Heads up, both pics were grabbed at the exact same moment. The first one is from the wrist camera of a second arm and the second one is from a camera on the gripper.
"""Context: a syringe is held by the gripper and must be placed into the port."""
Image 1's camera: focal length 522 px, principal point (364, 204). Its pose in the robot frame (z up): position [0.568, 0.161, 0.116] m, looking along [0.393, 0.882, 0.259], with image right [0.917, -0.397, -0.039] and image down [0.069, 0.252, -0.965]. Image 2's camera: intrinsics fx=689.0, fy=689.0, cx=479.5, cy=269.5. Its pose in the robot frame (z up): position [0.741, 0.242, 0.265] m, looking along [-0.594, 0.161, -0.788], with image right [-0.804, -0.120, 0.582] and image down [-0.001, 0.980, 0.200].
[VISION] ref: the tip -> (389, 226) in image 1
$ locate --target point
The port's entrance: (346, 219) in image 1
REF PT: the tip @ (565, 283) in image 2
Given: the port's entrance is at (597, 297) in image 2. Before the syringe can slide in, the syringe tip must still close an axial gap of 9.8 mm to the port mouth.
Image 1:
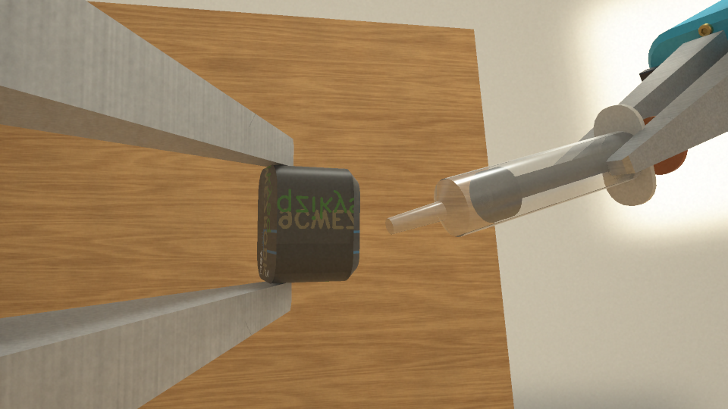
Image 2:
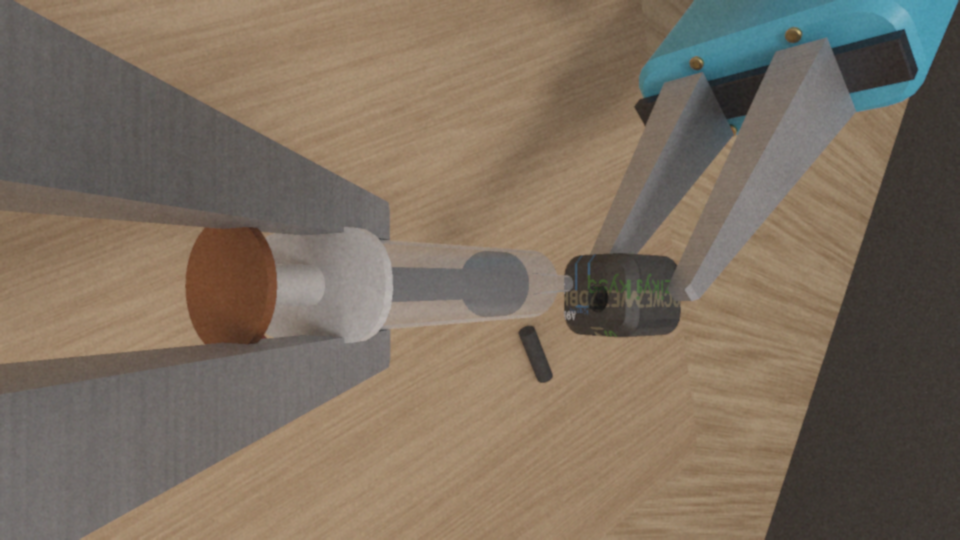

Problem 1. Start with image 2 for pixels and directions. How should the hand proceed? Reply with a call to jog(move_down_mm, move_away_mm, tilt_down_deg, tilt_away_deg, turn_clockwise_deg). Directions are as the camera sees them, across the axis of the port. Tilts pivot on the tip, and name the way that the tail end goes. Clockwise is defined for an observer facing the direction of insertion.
jog(3.6, -1.6, -1, 16, 0)

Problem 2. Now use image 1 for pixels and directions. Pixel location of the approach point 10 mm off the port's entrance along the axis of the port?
(384, 220)

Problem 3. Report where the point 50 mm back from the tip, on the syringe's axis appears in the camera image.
(546, 178)

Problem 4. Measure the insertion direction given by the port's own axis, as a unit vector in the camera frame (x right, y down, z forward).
[-0.93, -0.02, -0.37]

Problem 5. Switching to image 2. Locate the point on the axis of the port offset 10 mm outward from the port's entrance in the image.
(569, 297)

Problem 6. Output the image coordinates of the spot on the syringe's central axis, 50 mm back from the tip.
(439, 284)

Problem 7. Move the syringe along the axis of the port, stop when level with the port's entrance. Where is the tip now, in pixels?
(592, 283)

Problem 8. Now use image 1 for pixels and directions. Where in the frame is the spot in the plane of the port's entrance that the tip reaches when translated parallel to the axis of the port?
(351, 226)
